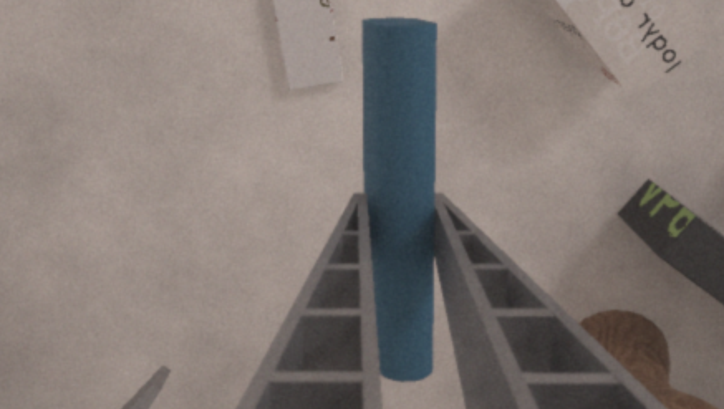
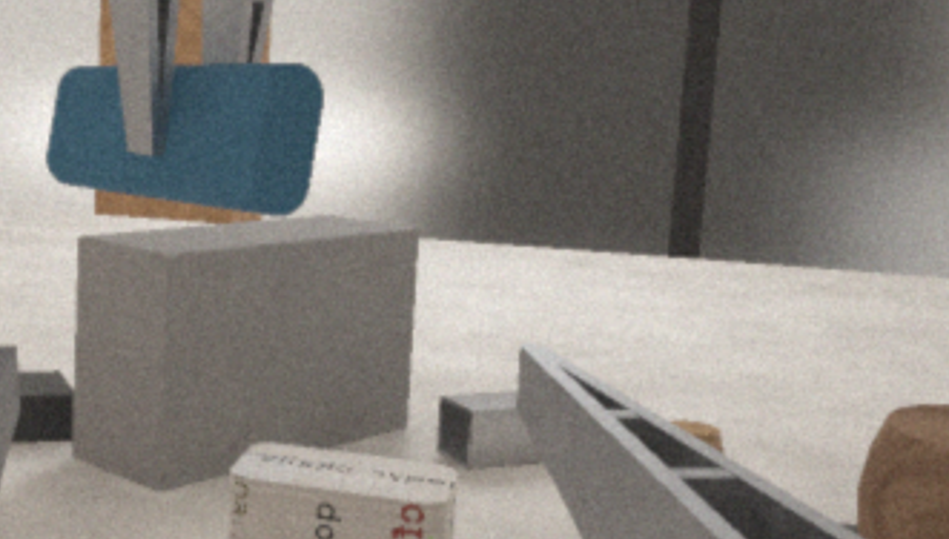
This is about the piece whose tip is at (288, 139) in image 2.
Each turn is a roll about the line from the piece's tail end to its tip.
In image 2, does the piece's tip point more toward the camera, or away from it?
Toward
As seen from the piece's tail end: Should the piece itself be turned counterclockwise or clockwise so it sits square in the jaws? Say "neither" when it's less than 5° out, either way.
Clockwise
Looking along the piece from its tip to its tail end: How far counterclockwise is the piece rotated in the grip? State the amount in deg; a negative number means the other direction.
-10
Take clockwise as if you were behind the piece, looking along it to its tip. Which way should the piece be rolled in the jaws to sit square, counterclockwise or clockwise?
Clockwise
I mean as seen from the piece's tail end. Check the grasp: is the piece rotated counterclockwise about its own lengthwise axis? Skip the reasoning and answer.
Yes
